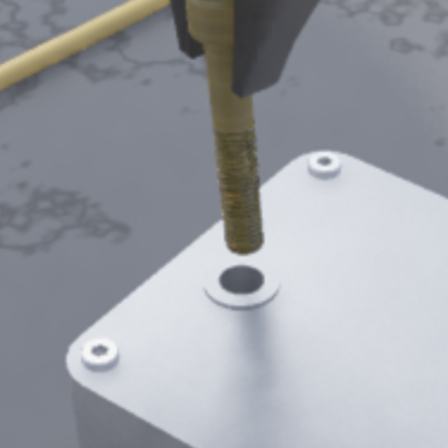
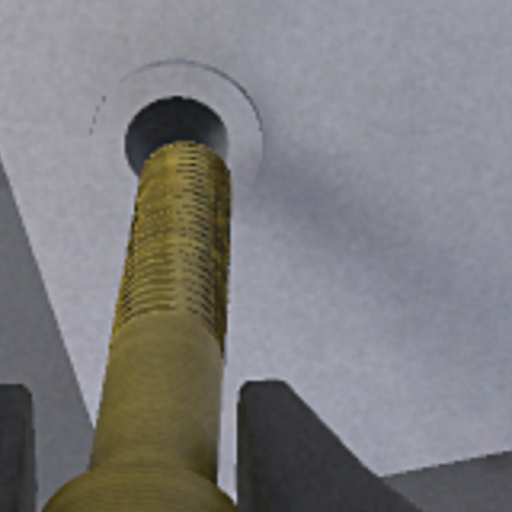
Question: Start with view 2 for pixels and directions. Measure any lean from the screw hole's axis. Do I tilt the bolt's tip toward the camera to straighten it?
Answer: No.

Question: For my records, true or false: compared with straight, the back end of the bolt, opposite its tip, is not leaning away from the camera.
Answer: False

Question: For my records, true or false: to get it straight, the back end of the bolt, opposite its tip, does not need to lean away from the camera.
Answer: True

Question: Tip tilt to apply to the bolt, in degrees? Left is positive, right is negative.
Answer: +2.5°

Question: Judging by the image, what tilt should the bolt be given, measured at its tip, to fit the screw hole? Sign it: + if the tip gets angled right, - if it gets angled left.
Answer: -2.5°

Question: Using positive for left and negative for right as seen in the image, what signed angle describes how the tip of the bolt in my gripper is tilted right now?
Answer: -2.5°

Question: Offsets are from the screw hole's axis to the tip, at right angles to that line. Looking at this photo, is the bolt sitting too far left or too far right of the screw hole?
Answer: It's sitting too far right.

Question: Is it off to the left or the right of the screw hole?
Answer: right

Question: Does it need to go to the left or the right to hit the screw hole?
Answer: left
